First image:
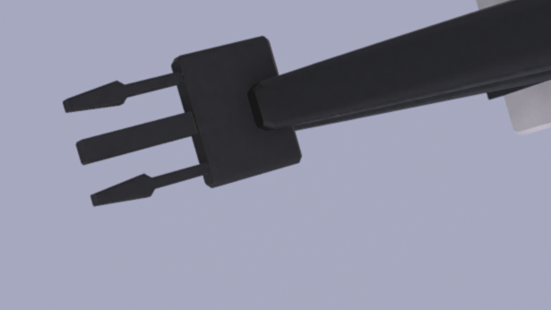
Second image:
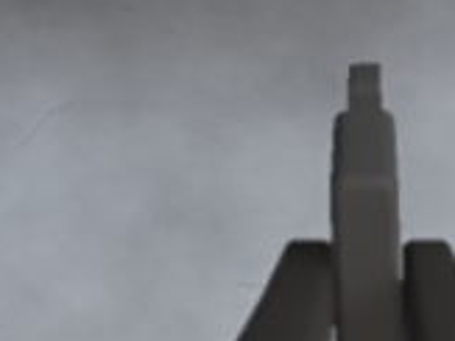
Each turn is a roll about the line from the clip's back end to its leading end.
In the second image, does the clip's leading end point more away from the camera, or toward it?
away
